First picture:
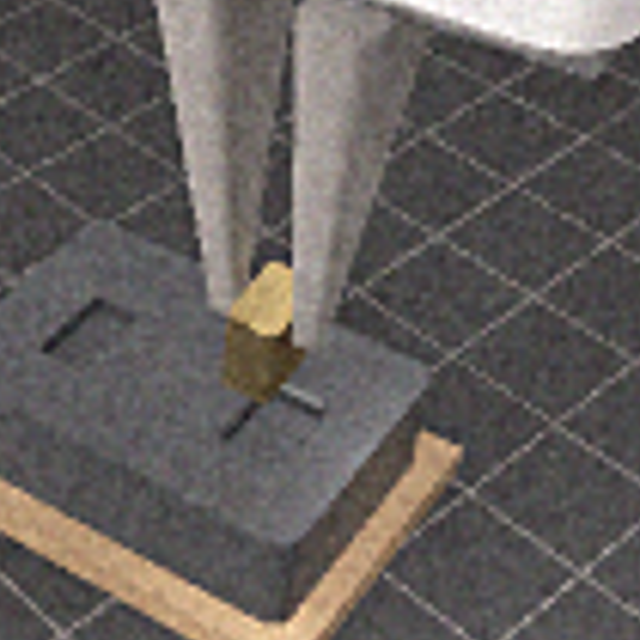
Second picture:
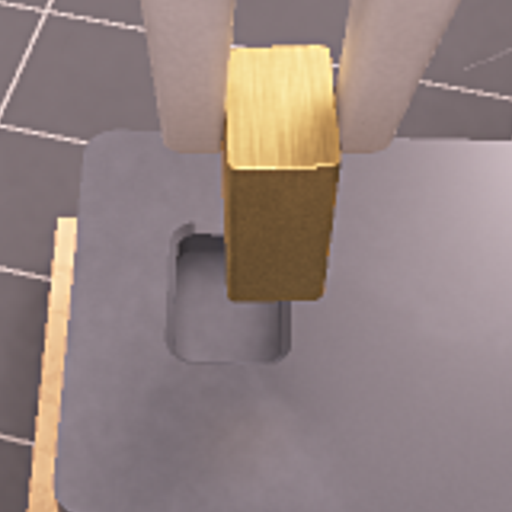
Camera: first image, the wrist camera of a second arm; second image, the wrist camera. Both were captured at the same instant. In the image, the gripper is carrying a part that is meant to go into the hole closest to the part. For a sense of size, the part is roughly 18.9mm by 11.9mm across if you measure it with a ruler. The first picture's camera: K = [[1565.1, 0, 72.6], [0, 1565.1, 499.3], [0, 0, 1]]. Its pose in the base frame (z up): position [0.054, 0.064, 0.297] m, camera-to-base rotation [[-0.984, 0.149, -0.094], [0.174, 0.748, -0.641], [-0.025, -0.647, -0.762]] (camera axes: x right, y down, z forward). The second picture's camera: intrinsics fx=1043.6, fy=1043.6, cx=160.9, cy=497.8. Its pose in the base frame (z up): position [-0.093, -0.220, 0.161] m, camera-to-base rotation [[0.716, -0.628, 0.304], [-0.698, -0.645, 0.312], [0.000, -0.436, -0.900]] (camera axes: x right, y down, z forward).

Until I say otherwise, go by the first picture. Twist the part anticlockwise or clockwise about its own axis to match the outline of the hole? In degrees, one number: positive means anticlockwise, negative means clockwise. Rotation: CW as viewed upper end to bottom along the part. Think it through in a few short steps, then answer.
Across its bottom, its midline runs from (240, 356) to (288, 379)
Matched to the hole, that would run from (241, 355) to (288, 380)
So it's rolled about 2° anticlockwise
=> -2

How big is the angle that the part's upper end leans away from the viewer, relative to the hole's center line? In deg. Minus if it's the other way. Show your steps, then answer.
If it were straight, the part would be seen about 45° from end-on
It's seen about 41° from end-on
Its upper end leans 45 - 41 = 4° toward the viewer, so its bottom points away from the viewer
=> -4

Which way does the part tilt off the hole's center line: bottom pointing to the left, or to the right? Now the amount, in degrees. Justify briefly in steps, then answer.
Bottom at (264, 367)
20 mm back along its center line: (273, 303)
If it were straight, that would be at (271, 299)
The difference has a component of 2.5 px to the right
At about 4.87 px/mm, that's 2.5 / 4.87 = 0.5 mm
Its upper end leans asin(0.5 / 20) = 1° that way, so its bottom points to the left
=> left, 1°

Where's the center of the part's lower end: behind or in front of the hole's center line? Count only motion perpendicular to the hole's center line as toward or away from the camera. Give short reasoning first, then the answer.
The first picture: bottom at (264, 367), hole at (274, 423)
The second picture: bottom at (272, 243), hole at (228, 291)
Let g be the gap along the axis, d the offset away from the first picture's camera, and s the offset to the right in the first picture
s ≈ -3.3 mm
In the first picture it looks 11.7 mm out along the axis: 0.69 g + 0.73 d = 11.7
In the second picture it looks 6.4 mm out along the axis: 0.6 g - 0.68 d - 0.42 s = 6.4
Solving: g = 12.8 mm, d = 3.9 mm
=> behind
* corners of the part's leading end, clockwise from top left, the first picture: (262, 329), (310, 352), (266, 407), (218, 383)
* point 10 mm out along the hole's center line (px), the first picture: (277, 391)
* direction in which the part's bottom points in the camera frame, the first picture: [0.01, 0.59, 0.81]
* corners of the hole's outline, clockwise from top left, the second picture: (177, 228), (281, 231), (283, 359), (172, 355)
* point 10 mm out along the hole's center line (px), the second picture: (233, 244)
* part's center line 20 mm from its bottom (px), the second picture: (279, 117)
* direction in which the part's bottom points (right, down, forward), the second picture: [0.05, 0.48, 0.88]
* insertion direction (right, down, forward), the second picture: [0.00, 0.44, 0.90]
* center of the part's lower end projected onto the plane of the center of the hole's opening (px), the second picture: (263, 304)
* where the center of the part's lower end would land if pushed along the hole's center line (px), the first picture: (260, 408)

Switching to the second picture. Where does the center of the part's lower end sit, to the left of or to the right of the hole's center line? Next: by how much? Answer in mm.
right, 4.9 mm

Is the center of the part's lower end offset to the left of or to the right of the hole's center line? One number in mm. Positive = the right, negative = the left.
+4.9
